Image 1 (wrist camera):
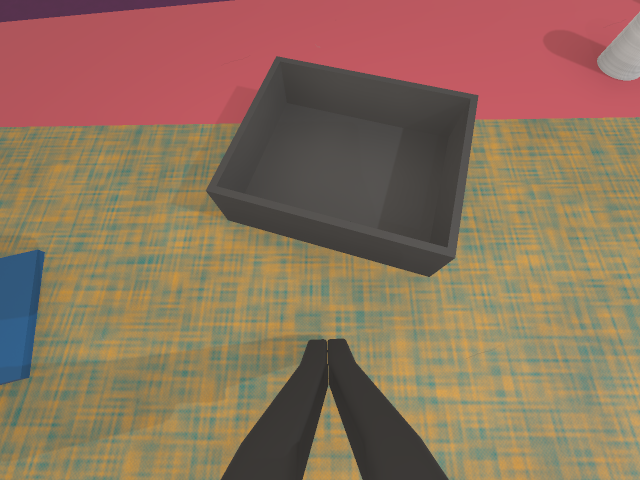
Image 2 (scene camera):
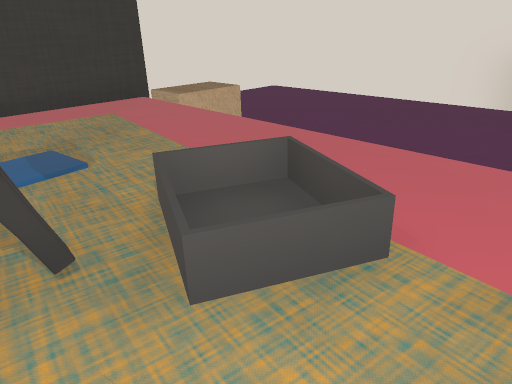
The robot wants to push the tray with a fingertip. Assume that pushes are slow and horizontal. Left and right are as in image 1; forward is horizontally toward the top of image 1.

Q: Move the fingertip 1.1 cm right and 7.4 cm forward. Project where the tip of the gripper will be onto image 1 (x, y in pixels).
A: (344, 212)

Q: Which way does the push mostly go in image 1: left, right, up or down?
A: up

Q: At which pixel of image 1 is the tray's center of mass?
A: (347, 165)

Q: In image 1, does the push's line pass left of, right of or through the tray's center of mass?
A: Through it

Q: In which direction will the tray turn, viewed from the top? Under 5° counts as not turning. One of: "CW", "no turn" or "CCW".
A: no turn

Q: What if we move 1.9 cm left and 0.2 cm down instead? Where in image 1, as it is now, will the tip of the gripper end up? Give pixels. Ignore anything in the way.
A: (288, 350)

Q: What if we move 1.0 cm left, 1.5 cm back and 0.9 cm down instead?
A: (307, 382)

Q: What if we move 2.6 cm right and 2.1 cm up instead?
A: (391, 350)
